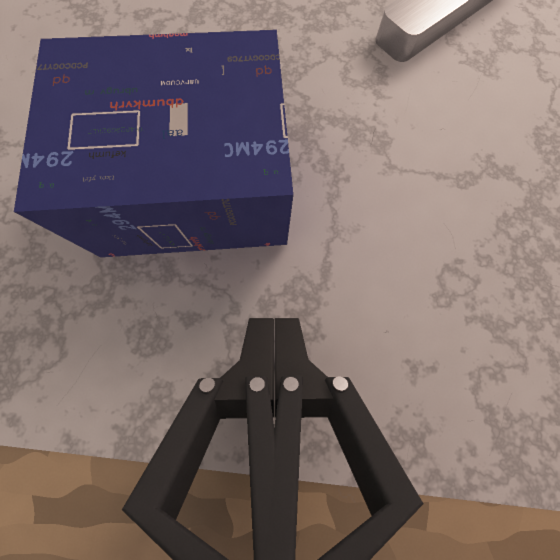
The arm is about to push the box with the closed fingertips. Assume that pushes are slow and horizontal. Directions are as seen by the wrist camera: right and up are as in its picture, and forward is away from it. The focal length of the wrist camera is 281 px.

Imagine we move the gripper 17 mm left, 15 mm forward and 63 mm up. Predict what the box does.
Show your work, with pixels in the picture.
The push goes from [274, 328] to [238, 185].
In the picture, it goes mostly up.
The center of mass is at [179, 155]. Projected to the push's height, it's at [187, 170].
The push's line passes right of the center of mass.
Pushing up, right of the center of mass, turns it counterclockwise.
Answer: It slides, and turns counterclockwise by about 15° (seen from above).

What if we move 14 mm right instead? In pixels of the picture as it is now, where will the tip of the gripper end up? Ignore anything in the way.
[308, 328]

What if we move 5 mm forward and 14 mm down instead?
[274, 361]
